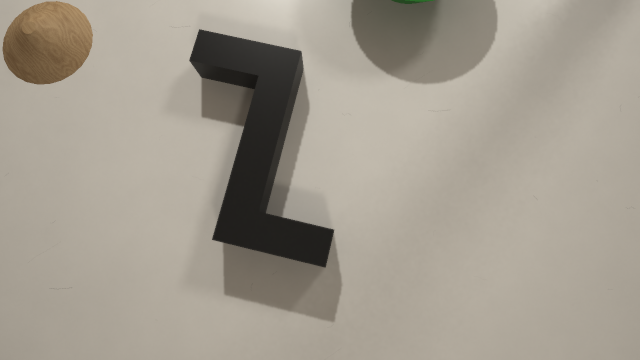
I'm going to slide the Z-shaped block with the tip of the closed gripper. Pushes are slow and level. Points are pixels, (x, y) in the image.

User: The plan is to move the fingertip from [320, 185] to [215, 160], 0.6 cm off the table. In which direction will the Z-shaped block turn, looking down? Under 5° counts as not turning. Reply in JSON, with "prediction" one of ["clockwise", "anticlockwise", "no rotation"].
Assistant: {"prediction": "clockwise"}
